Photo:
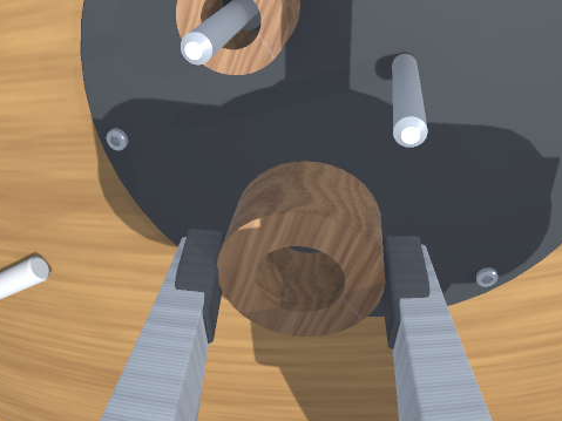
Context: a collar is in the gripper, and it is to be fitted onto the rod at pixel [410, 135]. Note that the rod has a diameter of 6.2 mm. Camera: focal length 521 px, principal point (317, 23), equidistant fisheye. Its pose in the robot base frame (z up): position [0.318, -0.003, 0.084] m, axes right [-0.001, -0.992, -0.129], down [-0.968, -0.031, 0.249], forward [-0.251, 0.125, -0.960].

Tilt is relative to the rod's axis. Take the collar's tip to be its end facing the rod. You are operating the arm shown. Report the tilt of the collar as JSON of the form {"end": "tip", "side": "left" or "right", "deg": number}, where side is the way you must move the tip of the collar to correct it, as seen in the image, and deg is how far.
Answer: {"end": "tip", "side": "right", "deg": 3}
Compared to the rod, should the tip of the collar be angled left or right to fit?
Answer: Right.
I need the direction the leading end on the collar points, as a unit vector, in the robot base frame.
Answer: [-0.03, 0.06, -1.00]
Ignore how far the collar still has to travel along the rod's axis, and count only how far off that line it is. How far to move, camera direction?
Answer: 16.0 mm toward the camera.
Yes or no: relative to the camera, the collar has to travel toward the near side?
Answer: Yes
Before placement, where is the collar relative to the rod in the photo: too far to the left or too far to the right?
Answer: It's too far to the left.
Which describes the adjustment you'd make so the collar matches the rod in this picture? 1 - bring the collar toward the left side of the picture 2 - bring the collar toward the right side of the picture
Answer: 2
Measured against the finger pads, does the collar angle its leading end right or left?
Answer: Right
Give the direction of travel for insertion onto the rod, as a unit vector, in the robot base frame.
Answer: [0.00, 0.00, -1.00]
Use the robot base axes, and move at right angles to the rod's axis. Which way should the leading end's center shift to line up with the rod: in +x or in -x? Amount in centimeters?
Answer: +x, 1.50 cm
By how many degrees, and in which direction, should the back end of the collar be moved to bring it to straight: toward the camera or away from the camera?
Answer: 2°, away from the camera
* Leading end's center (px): (308, 223)
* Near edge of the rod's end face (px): (411, 127)
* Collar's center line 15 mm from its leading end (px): (300, 276)
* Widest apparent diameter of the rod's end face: 19 px
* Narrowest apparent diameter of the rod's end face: 17 px
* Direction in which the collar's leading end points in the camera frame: [0.07, -0.22, 0.97]
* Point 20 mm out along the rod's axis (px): (415, 198)
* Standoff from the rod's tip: 0.72 cm
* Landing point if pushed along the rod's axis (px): (313, 201)
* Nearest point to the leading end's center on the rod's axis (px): (412, 155)
